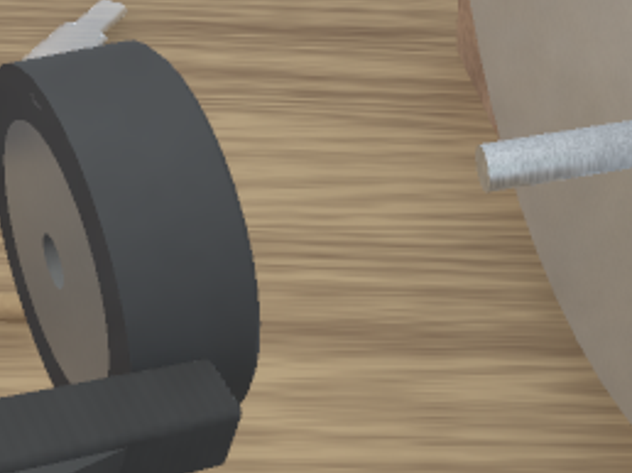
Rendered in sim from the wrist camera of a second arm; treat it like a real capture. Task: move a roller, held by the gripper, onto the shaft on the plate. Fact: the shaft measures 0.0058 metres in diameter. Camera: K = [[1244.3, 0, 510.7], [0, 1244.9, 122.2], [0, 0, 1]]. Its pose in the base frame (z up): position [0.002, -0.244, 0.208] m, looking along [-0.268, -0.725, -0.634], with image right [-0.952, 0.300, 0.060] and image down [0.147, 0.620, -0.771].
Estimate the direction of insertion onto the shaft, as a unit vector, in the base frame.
[-1.00, 0.00, 0.00]

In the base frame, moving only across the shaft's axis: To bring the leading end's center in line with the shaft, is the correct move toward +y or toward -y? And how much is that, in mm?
3.7 mm +y

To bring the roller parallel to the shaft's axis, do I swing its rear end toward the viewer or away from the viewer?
away

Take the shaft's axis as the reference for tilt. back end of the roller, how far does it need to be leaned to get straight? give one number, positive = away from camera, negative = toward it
+19°

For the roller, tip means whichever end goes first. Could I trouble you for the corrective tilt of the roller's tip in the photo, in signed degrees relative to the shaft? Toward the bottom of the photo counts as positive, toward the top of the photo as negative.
+6°

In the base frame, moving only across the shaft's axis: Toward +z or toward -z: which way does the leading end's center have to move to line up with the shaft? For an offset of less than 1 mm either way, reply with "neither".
+z

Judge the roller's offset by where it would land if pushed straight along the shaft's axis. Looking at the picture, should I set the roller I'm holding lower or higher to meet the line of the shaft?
higher

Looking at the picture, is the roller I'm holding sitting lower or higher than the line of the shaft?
lower

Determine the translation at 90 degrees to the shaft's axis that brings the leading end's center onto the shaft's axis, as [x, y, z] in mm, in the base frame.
[0.0, 3.7, 4.6]

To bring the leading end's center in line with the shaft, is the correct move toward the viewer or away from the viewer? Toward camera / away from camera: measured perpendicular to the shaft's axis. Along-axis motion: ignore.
toward

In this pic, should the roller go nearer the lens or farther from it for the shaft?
Nearer

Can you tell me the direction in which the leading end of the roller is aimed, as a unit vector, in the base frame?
[-0.94, -0.31, -0.14]
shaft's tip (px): (482, 168)
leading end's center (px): (175, 226)
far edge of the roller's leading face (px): (122, 241)
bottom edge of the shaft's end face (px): (486, 192)
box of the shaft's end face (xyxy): [475, 144, 489, 192]
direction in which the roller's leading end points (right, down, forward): [0.80, -0.22, 0.56]
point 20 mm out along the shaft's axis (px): (315, 195)
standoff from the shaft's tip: 35.8 mm
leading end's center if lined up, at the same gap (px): (174, 219)
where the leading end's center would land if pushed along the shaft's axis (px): (472, 177)
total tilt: 20°
